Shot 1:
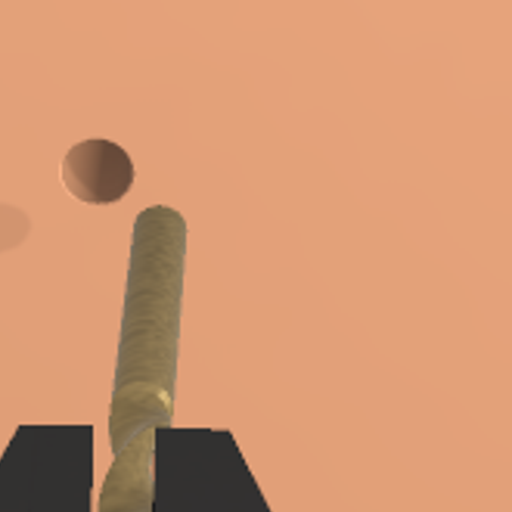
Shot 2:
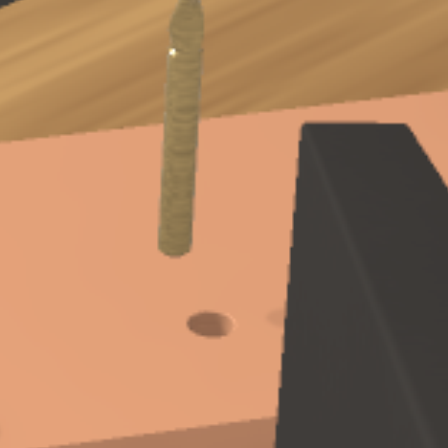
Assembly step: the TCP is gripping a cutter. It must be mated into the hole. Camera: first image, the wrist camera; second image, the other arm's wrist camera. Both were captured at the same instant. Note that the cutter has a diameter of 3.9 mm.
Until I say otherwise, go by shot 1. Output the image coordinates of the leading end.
(160, 227)

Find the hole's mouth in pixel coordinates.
(96, 172)

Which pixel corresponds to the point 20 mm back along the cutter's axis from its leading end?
(146, 365)

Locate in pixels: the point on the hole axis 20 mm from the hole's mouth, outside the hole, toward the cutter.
(77, 296)

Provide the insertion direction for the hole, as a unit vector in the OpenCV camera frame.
[0.04, -0.37, 0.93]

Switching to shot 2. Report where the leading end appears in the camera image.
(174, 249)

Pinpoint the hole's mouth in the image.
(211, 323)

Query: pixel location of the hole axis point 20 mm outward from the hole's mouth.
(220, 172)

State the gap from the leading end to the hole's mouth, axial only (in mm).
8.5 mm

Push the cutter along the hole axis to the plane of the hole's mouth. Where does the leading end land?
(171, 312)

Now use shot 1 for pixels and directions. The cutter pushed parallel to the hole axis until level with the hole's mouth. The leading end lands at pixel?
(164, 178)

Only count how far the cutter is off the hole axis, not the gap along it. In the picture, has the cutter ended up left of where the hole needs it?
No

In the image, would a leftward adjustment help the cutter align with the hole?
Yes
